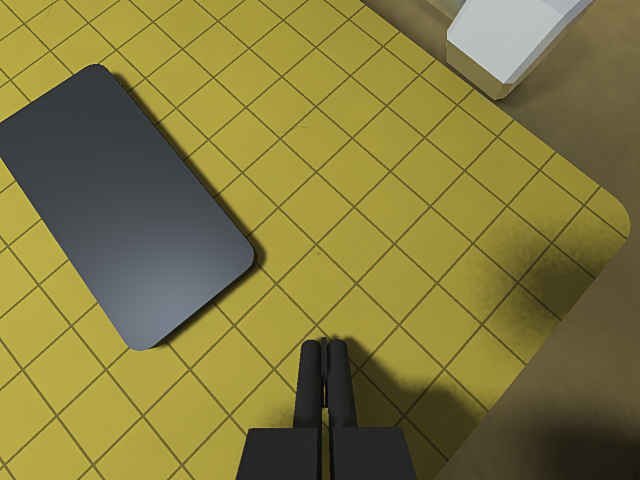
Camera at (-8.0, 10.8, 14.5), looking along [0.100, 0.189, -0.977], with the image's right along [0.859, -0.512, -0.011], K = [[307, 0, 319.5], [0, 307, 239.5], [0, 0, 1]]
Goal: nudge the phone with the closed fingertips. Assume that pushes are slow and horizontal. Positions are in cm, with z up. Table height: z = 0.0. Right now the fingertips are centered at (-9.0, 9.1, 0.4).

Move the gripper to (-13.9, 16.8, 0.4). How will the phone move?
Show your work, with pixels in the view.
The push goes from (324, 354) to (149, 259).
In the view, it goes mostly left.
The center of mass is at (121, 195).
The push's line passes below the center of mass.
Pushing left, below the center of mass, turns it clockwise.
Answer: It slides, and turns clockwise by about 10° (seen from above).
